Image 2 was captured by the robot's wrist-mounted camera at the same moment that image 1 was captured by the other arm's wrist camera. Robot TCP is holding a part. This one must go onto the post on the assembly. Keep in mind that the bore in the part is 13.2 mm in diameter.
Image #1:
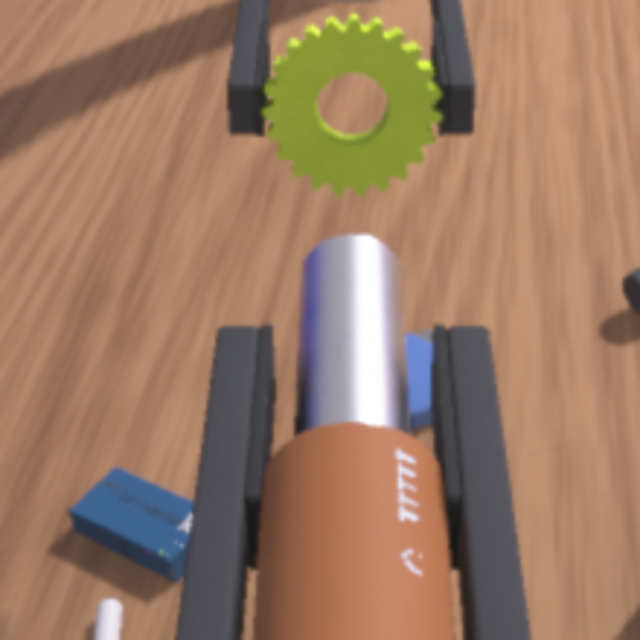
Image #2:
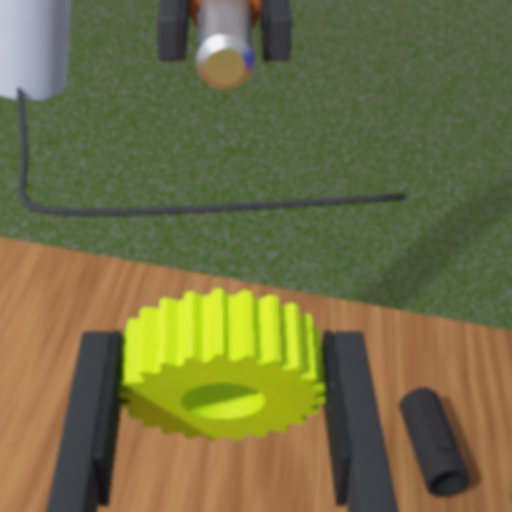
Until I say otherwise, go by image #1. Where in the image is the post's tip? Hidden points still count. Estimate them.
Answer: x=350, y=265

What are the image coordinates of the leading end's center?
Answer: x=352, y=109

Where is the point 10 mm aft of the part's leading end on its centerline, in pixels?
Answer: x=351, y=101

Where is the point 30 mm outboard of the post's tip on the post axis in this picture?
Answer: x=349, y=141

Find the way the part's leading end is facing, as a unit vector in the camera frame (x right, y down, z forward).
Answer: [0.02, 0.21, -0.98]

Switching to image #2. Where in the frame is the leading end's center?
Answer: x=221, y=340

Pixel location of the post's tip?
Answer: x=225, y=66

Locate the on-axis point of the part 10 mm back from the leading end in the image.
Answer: x=222, y=397

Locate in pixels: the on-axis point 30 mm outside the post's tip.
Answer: x=225, y=130

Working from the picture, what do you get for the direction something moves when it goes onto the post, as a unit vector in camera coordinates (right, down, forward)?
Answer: [-0.01, -0.55, 0.84]

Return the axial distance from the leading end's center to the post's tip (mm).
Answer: 70

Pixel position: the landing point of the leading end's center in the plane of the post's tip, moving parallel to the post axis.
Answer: x=222, y=139

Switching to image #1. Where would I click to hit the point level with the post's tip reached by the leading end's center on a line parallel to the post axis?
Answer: x=355, y=371

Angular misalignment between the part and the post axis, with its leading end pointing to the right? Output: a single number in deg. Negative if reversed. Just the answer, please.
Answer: 1

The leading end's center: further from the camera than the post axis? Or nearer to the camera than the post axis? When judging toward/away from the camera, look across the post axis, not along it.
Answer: further

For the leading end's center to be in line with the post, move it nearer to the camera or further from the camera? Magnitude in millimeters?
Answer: 18 mm nearer

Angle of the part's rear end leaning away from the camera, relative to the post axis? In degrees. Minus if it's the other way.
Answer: 21

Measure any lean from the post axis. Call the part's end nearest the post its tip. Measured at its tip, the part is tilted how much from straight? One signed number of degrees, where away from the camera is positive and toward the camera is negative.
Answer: -21°

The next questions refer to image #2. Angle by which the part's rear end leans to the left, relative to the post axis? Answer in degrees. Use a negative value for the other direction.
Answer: -1
